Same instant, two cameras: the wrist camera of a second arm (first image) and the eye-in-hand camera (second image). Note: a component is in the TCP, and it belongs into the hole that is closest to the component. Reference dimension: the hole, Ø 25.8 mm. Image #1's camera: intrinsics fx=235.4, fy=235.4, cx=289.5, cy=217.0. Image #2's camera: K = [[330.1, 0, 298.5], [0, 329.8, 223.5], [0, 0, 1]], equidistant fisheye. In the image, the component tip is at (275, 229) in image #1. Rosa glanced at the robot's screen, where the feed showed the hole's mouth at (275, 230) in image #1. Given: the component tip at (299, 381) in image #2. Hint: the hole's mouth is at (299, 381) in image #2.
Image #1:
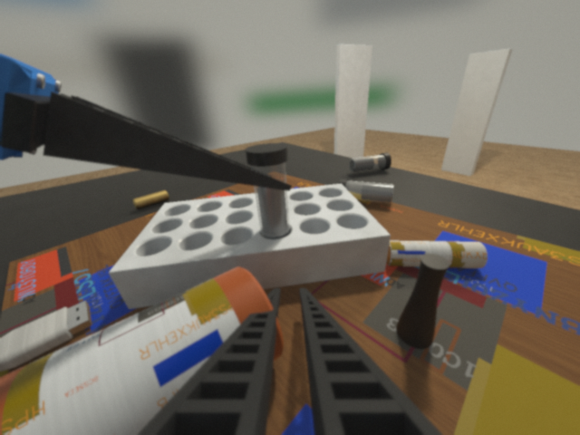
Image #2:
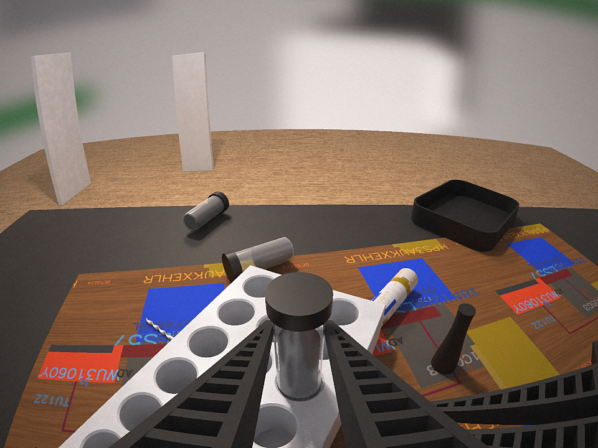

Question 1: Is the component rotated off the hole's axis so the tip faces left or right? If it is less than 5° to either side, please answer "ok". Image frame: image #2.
ok
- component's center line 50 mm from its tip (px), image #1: (268, 171)
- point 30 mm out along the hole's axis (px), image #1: (272, 196)
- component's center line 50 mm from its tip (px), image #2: (299, 320)
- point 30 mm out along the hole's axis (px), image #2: (299, 347)
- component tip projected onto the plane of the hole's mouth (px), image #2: (299, 381)
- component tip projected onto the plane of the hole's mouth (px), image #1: (275, 229)
